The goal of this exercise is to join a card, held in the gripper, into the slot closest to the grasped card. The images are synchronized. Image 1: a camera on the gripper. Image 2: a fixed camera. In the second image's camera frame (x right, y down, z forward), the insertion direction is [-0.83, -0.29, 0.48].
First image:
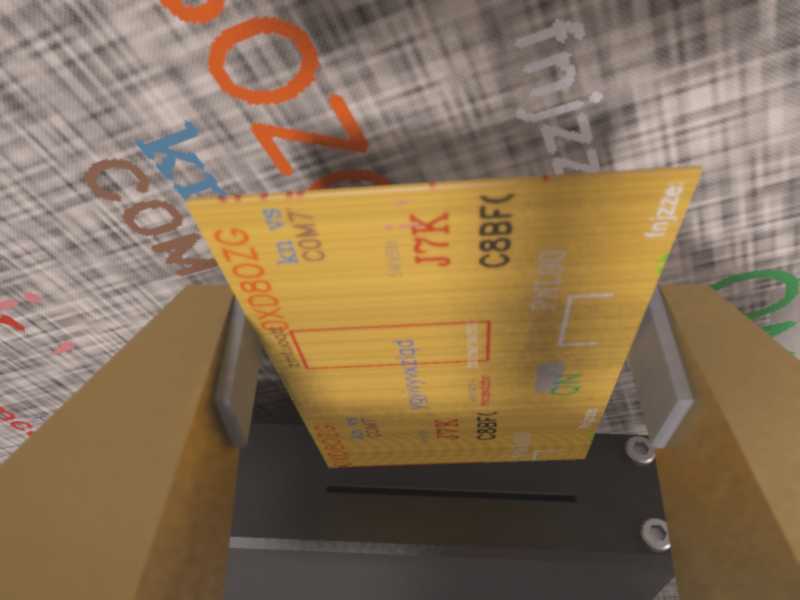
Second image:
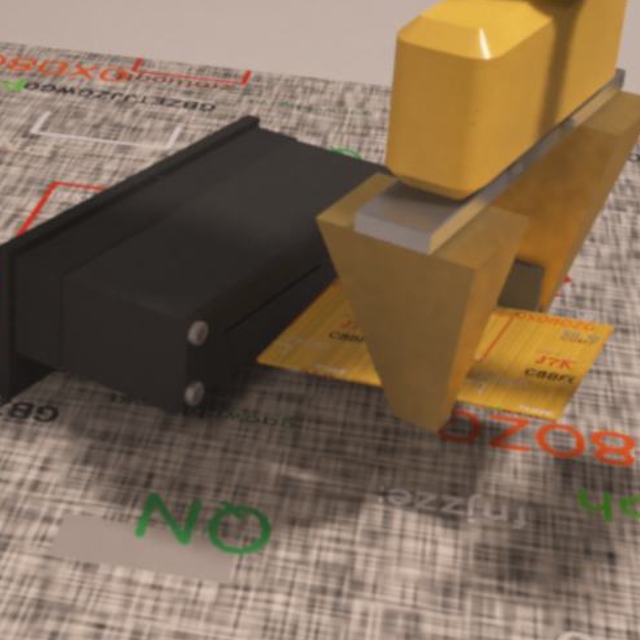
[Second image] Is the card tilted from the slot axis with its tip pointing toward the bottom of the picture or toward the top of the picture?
Down
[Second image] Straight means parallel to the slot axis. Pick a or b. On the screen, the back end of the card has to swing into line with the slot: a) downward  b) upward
a
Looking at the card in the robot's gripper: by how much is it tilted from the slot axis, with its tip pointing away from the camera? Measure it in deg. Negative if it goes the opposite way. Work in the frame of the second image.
0
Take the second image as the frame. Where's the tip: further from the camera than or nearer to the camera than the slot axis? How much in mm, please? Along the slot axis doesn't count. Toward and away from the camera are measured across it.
Further, 1.3 mm
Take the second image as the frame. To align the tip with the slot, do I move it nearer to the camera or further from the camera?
Nearer
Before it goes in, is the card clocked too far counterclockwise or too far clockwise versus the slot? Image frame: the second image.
counterclockwise
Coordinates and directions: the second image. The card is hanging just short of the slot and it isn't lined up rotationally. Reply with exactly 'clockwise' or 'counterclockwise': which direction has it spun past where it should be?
counterclockwise
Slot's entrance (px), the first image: [450, 492]
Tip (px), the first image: [455, 461]
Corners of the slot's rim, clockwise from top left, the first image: [331, 485], [570, 494], [571, 500], [330, 491]
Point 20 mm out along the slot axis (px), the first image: [455, 450]
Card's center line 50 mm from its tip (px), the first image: [447, 348]
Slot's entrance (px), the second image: [274, 298]
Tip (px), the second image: [297, 318]
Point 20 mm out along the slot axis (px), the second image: [333, 319]
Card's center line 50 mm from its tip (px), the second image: [459, 348]
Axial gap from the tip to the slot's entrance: 8.5 mm
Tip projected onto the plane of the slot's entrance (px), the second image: [273, 309]
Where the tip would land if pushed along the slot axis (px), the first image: [452, 479]
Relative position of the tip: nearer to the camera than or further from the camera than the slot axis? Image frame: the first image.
Further
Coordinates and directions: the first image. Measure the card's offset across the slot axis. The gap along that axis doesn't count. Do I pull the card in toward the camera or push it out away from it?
Pull it in toward the camera, 3.3 mm.
